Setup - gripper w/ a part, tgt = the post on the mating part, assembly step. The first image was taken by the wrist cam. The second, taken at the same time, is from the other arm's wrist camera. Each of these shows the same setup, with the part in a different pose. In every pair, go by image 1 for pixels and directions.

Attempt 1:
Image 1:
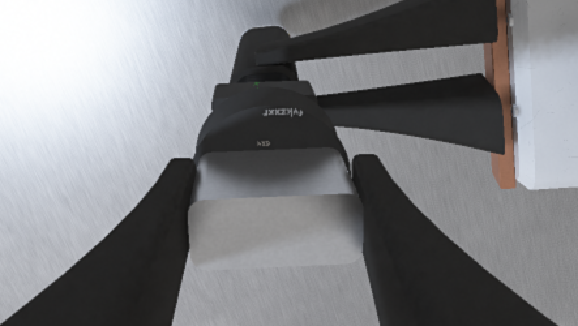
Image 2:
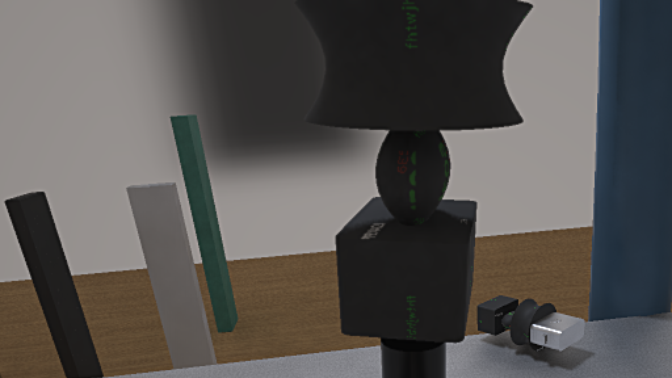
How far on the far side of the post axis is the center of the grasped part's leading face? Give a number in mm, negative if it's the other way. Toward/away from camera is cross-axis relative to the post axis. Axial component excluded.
0
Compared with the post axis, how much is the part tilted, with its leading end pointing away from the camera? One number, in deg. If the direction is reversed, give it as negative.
2
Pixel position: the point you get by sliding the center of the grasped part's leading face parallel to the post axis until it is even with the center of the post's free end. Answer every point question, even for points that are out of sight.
(263, 108)
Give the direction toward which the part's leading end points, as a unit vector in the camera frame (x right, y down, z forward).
[-0.03, -0.23, 0.97]

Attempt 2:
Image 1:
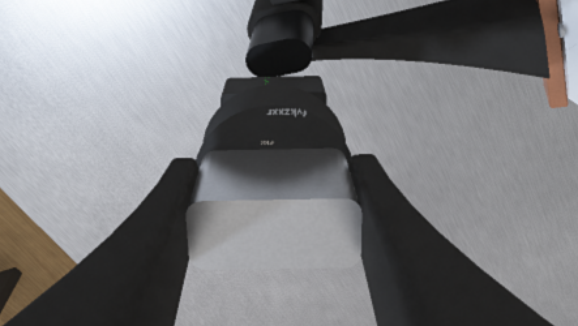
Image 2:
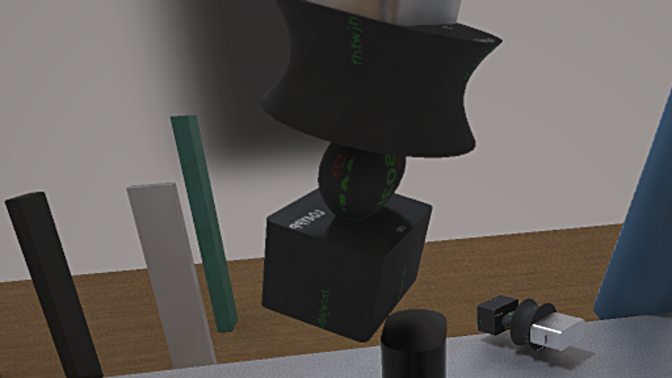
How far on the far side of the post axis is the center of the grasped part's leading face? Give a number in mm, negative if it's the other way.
16
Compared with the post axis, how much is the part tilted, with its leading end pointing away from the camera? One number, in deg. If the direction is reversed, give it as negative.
16
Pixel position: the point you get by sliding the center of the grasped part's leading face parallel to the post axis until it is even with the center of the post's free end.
(276, 98)
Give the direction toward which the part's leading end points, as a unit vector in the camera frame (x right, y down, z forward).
[0.02, -0.26, 0.96]
